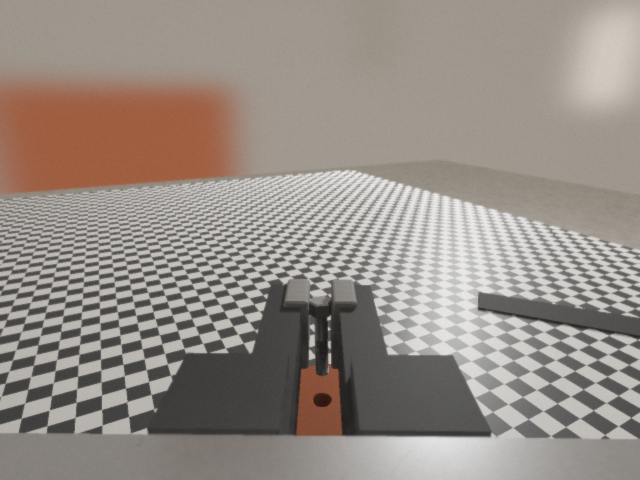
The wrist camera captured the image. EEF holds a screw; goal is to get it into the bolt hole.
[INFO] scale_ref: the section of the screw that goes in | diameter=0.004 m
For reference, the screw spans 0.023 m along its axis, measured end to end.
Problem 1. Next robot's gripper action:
Tilt the screw's top 4° toward the viewer, pivoting on its leading end. Shift the screw 0.6 mm toward the viewer. Then guide it straight in.
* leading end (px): (322, 372)
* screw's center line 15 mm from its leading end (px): (321, 326)
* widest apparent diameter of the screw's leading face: 13 px
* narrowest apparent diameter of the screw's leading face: 8 px
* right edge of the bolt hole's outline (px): (331, 399)
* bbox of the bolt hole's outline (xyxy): [312, 393, 331, 406]
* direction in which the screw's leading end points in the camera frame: [0.02, 0.97, 0.26]
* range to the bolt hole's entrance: 12.9 cm
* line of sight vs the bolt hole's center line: 49°
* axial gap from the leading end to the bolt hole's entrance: 9.4 mm
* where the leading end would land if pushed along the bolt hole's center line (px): (322, 398)
